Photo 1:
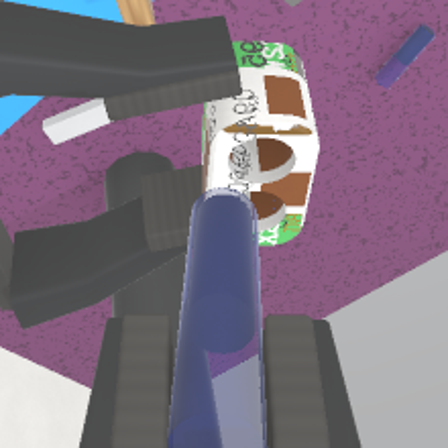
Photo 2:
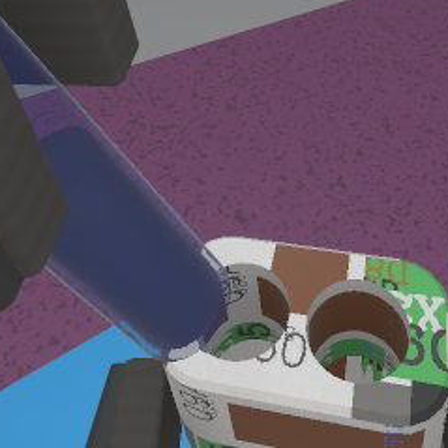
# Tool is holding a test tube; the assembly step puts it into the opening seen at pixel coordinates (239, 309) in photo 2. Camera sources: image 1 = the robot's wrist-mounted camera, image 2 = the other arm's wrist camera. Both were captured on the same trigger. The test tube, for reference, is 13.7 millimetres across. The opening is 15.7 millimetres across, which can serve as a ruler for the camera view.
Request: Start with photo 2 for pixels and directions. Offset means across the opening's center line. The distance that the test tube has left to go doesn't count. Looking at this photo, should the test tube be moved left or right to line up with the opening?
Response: It should be moved right.
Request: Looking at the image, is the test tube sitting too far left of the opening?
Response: Yes
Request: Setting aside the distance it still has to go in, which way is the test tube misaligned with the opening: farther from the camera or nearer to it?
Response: Nearer
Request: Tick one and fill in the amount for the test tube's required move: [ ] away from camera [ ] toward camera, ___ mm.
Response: Away from camera, 7.4 mm
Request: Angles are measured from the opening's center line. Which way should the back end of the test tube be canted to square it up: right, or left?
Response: It should be canted right.
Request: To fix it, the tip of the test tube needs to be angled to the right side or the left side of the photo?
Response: It needs to be angled to the left side.
